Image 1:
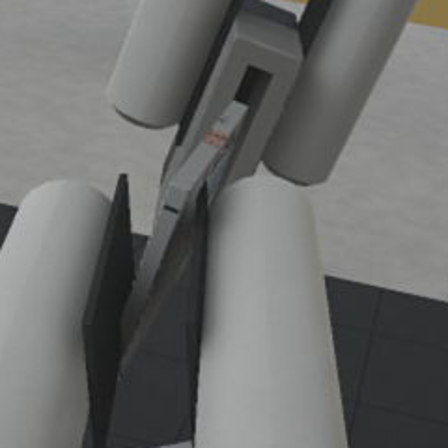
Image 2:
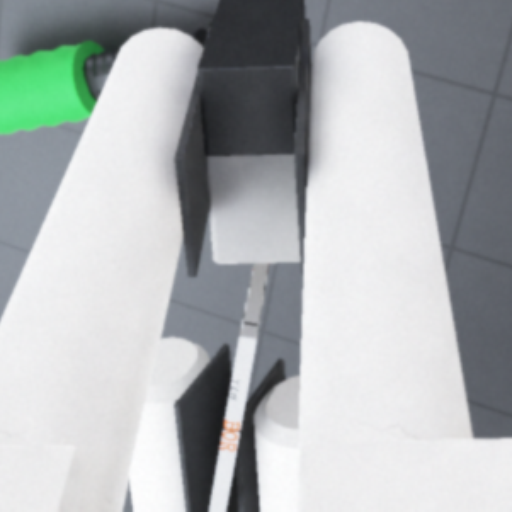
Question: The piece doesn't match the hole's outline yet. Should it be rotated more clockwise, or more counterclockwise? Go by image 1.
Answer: It should be rotated more clockwise.
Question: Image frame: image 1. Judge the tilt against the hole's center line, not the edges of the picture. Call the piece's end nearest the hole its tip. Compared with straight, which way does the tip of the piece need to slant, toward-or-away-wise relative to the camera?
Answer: Toward the camera
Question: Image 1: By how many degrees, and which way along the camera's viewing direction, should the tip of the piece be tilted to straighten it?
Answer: 4.0° toward the camera
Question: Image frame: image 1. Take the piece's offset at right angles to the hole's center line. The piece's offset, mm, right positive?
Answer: -2.0 mm
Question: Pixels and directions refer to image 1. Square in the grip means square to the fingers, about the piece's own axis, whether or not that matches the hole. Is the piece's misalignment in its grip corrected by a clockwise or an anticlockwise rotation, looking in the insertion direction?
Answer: Anticlockwise
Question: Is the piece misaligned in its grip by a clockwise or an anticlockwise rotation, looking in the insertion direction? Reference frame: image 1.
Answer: Clockwise
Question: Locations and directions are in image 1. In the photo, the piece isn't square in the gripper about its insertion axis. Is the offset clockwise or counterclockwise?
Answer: Clockwise
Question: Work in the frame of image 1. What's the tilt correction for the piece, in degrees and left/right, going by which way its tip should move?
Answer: 11.1° left
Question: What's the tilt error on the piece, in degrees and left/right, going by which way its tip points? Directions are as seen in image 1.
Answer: 11.1° right
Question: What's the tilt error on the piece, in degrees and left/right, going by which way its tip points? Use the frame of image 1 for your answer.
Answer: 11.1° right
